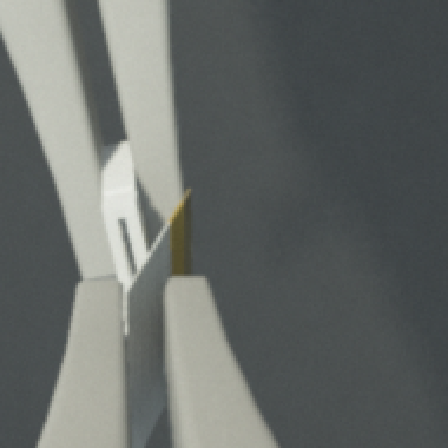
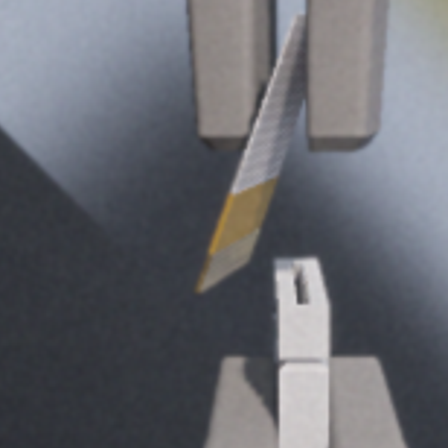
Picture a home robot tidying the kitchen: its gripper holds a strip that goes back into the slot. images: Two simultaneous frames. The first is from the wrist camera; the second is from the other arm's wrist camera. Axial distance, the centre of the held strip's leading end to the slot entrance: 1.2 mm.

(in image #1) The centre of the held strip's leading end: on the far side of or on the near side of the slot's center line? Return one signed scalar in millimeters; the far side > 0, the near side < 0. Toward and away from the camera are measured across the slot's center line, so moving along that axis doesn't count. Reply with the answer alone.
-4.6
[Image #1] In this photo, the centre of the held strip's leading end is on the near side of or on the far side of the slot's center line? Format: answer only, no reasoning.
Near side
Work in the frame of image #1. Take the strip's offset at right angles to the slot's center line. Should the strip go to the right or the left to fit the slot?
It should go to the left.
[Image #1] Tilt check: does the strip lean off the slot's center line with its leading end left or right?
Right
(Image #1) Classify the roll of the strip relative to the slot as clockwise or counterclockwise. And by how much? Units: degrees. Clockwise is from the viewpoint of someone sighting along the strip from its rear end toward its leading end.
Clockwise, 11 deg
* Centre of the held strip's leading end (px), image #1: [190, 269]
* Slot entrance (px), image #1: [140, 300]
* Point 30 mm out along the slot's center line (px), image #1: [148, 428]
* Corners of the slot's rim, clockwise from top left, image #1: [118, 220], [125, 219], [162, 378], [155, 379]
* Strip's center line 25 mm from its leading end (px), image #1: [135, 370]
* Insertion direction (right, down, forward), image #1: [-0.03, -0.24, 0.97]
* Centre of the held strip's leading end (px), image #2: [223, 275]
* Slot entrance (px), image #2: [299, 280]
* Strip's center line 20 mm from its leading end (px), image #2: [288, 91]
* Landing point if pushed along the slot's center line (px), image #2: [223, 287]
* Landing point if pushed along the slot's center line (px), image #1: [190, 265]
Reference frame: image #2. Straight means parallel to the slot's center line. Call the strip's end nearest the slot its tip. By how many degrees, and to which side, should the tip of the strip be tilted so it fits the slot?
20° to the right
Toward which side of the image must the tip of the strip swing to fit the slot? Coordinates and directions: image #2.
Right
